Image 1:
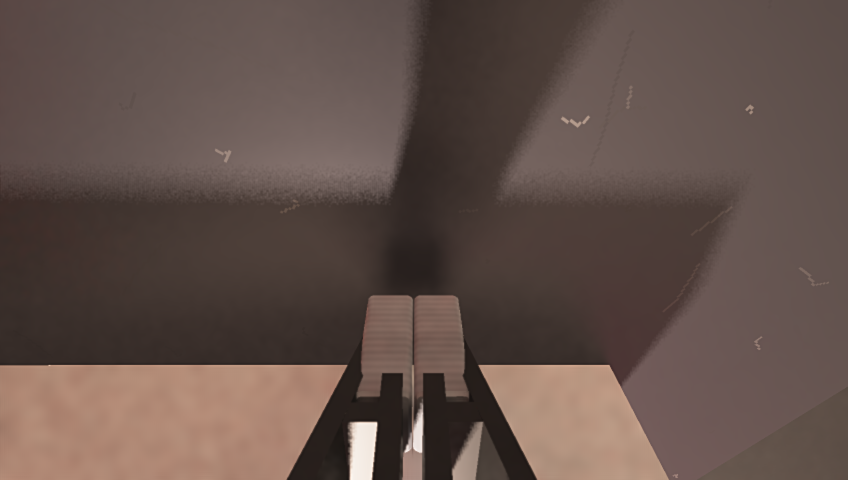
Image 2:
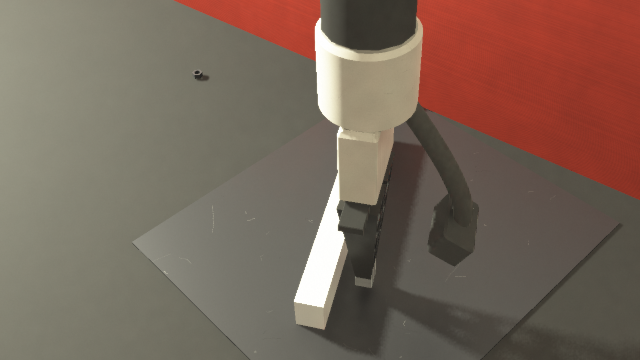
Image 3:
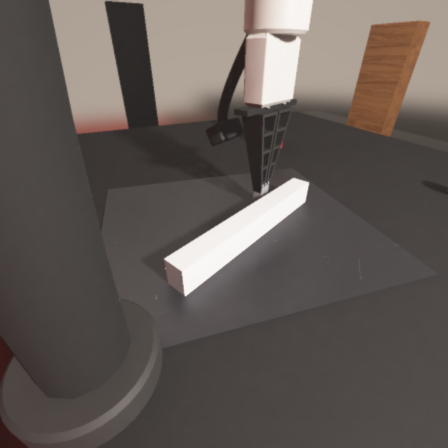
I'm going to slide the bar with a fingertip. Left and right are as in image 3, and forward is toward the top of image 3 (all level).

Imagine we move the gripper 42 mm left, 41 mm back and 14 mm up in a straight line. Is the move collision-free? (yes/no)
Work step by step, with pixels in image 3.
Path of the gripper's tip: (260, 197) to (230, 202)
Height above the table: 10 mm to 24 mm
Nothing is in the way.
Answer: yes
